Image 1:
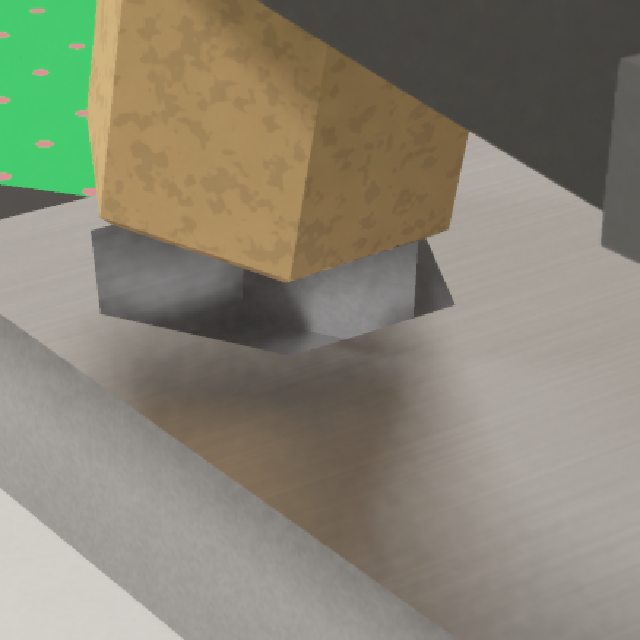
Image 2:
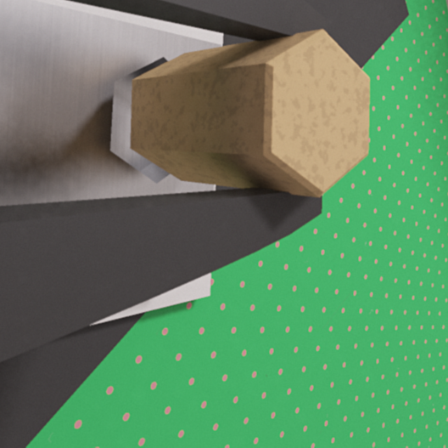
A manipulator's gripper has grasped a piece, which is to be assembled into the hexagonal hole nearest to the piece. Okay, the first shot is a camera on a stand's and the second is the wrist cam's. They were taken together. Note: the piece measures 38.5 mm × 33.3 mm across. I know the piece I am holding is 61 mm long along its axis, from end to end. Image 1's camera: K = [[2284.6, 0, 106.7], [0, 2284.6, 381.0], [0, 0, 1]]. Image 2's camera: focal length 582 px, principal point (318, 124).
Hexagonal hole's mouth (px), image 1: (266, 266)
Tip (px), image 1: (261, 181)
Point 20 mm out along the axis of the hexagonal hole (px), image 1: (273, 76)
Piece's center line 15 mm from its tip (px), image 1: (281, 44)
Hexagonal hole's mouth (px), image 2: (160, 119)
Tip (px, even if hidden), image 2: (180, 116)
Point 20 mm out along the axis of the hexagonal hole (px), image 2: (205, 120)
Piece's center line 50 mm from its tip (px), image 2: (291, 113)
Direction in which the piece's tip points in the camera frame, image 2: [-0.70, 0.00, 0.71]
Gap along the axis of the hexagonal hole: 9.5 mm
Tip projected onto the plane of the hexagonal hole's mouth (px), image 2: (160, 116)
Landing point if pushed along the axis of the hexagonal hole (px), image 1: (258, 268)
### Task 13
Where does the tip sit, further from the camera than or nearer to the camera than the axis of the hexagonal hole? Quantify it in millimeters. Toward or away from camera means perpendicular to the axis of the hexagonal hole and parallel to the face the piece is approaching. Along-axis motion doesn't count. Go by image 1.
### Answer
Nearer, 0.6 mm
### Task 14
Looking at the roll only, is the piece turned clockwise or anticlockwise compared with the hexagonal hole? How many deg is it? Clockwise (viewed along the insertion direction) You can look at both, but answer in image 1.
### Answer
Anticlockwise, 1.4°
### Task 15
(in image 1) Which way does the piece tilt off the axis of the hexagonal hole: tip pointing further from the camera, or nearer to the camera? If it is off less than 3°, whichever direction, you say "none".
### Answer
Further
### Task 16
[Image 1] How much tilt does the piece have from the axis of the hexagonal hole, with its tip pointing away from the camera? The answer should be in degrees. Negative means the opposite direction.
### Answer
8.1
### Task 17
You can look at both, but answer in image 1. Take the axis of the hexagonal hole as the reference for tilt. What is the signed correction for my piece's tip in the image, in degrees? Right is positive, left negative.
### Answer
5.7°
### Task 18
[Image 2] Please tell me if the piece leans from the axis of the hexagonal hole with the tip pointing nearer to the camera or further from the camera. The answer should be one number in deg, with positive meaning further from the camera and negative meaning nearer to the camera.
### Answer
9.9
